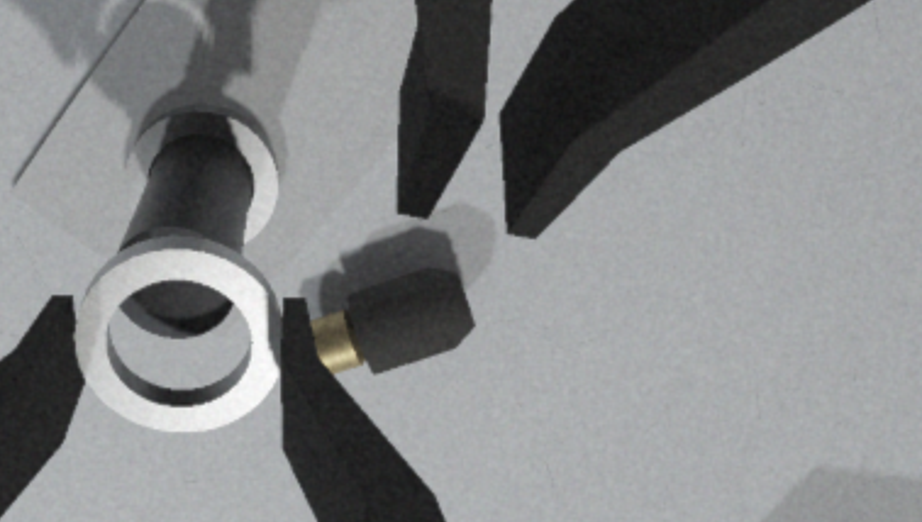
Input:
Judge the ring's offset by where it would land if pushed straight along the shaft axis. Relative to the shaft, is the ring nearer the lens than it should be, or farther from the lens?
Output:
Farther
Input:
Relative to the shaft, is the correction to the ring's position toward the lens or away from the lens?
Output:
Toward the lens
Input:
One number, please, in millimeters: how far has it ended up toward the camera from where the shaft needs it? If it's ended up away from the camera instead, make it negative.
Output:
-3.2 mm
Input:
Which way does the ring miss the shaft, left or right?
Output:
right
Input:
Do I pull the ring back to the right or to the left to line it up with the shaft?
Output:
left
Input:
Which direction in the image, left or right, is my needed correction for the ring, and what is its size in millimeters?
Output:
Left, 3.5 mm
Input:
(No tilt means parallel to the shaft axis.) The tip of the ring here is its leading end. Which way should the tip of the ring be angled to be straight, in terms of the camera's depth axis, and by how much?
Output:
Toward the camera, 4°
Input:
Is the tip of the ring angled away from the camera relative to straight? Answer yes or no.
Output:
yes
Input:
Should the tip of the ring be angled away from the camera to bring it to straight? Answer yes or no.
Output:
no
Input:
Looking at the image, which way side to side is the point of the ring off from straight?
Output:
Left
